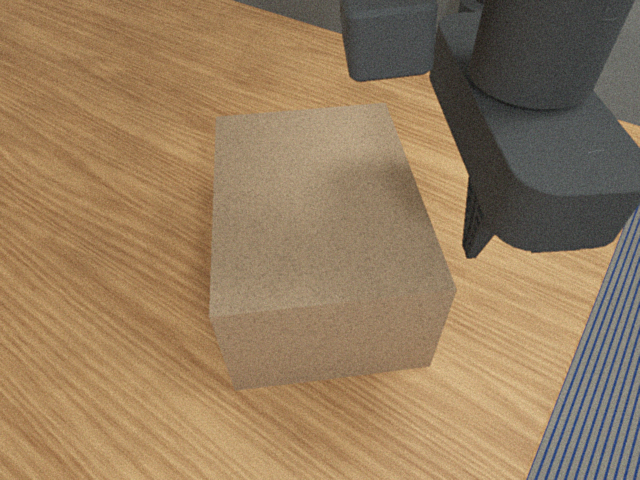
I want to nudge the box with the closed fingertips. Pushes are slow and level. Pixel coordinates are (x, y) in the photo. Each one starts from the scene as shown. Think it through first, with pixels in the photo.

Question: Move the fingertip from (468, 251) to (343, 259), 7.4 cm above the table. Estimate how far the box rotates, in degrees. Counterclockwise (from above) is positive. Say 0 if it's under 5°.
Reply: Center of mass: (316, 234)
Looking along the push, its line passes 4.8 cm left of the center of mass.
Pushing on the left turns it clockwise.
Answer: -22

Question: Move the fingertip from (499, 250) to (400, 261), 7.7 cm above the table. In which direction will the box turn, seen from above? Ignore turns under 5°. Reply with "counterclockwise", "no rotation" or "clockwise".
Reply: Center of mass: (316, 234)
Looking along the push, its line passes 5.7 cm left of the center of mass.
Pushing on the left turns it clockwise.
Answer: clockwise
